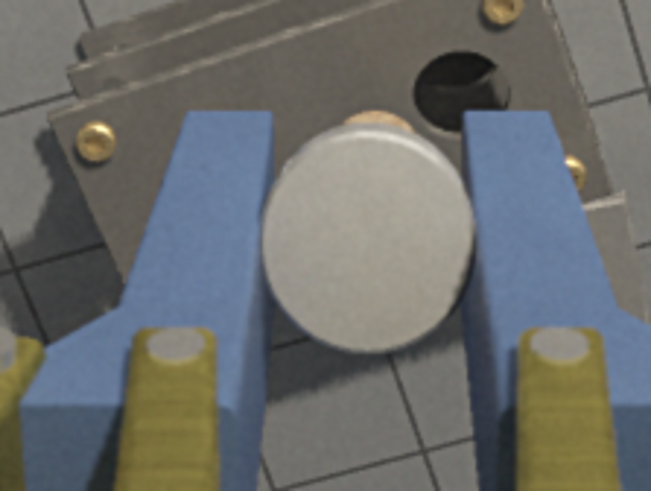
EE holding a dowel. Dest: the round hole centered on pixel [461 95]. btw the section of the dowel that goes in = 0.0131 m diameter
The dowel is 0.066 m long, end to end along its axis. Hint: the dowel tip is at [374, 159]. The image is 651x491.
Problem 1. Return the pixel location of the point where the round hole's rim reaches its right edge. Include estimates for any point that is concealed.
[509, 92]
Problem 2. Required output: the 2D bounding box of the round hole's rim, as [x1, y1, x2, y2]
[412, 50, 509, 139]
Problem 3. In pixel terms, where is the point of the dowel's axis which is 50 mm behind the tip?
[369, 217]
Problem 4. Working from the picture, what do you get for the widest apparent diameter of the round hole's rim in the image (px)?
97 px
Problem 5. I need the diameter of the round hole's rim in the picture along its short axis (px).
88 px
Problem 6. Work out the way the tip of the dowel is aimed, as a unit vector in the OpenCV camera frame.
[0.02, 0.07, 1.00]
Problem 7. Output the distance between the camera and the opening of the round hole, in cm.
23.3 cm
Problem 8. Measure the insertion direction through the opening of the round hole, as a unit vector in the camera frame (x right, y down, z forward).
[0.00, -0.29, 0.96]
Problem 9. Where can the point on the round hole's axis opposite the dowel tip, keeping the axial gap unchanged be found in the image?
[464, 127]
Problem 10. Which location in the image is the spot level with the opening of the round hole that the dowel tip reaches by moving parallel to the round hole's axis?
[374, 127]
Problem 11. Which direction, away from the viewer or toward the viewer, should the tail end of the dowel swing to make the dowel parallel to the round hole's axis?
Away
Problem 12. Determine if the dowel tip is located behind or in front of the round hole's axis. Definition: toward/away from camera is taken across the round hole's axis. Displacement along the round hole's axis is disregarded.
Behind
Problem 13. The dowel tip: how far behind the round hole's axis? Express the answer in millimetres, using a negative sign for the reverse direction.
4.0
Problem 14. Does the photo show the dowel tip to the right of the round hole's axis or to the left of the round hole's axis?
Left
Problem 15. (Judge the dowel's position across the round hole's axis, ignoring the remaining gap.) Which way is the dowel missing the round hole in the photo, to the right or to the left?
It's missing it to the left.
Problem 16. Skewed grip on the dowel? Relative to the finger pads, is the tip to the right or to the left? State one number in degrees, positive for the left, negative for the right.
-1
